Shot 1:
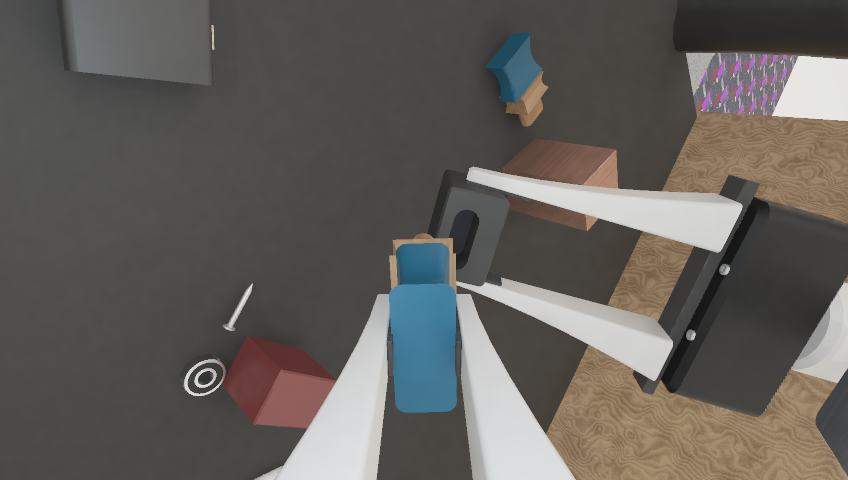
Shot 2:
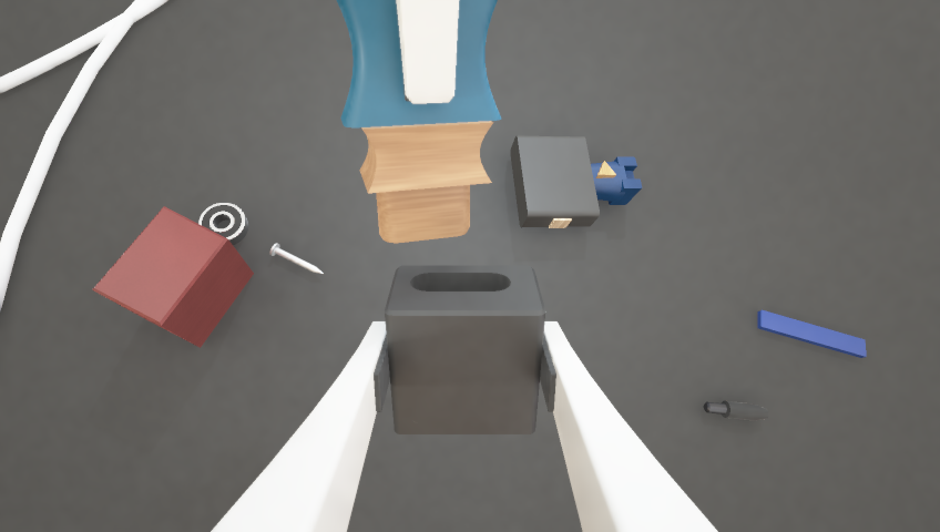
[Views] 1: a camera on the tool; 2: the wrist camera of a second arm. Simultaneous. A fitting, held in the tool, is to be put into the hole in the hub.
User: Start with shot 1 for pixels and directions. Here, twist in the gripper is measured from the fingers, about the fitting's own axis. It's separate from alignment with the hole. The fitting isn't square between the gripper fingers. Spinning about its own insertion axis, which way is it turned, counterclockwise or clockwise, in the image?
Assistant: counterclockwise
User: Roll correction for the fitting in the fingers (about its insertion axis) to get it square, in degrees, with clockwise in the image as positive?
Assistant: 2°
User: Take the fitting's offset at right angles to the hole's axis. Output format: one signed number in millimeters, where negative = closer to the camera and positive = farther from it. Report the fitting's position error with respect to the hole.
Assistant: 5.0
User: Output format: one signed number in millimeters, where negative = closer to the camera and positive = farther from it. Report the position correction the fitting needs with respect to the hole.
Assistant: -5.0
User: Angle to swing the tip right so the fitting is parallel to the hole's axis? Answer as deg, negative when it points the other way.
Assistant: 0
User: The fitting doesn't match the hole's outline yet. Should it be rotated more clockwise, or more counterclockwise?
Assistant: It should be rotated more clockwise.
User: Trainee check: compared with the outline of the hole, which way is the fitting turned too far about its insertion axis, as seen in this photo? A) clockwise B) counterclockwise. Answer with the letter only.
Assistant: B
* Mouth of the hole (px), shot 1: (460, 240)
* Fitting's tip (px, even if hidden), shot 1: (424, 262)
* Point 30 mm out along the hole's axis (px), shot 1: (467, 266)
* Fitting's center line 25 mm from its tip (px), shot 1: (424, 287)
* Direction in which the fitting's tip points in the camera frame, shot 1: [0.00, -0.32, 0.95]
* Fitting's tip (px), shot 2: (425, 233)
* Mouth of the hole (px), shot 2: (460, 281)
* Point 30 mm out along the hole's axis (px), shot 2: (460, 181)
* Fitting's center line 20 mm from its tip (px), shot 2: (423, 170)
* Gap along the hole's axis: 9.1 mm
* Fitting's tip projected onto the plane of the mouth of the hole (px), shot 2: (426, 260)
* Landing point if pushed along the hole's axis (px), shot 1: (424, 255)
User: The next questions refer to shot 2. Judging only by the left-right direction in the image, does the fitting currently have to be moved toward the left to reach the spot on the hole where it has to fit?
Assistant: No
